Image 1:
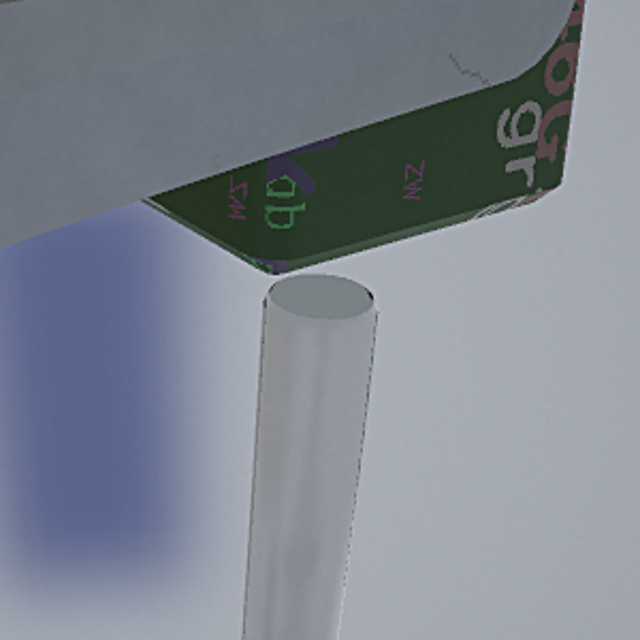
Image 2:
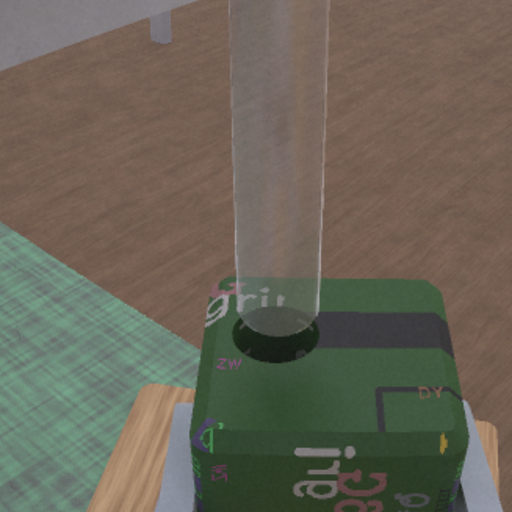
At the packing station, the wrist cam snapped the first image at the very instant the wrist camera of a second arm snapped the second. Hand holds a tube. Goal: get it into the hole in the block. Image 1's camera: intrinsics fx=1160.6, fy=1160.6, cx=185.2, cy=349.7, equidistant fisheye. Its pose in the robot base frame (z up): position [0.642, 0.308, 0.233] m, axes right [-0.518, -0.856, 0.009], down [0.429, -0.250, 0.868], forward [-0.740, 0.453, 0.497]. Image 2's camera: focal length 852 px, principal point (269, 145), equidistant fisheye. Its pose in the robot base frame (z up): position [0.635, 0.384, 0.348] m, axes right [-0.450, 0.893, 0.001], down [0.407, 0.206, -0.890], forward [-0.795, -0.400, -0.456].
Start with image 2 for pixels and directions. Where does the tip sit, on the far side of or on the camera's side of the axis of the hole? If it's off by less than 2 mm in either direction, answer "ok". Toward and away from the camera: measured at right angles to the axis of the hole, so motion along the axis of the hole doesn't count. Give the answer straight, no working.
camera's side
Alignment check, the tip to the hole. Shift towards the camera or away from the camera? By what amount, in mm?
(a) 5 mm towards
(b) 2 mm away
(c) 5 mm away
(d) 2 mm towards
c
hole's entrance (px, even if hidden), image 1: (377, 197)
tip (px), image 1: (321, 295)
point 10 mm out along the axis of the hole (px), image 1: (368, 297)
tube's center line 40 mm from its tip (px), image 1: (290, 630)
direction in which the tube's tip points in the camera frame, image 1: [0.02, -0.88, -0.48]
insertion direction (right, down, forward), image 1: [0.01, -0.88, -0.48]
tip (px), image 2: (278, 312)
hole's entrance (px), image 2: (275, 333)
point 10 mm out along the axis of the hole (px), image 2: (276, 277)
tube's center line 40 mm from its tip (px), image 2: (278, 18)
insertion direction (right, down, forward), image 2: [0.00, 0.88, 0.48]
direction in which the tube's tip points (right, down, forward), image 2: [0.00, 0.87, 0.49]
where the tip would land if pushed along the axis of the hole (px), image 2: (277, 360)
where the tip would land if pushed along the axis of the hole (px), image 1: (328, 207)
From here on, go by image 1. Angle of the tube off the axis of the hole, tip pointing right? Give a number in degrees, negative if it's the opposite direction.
0
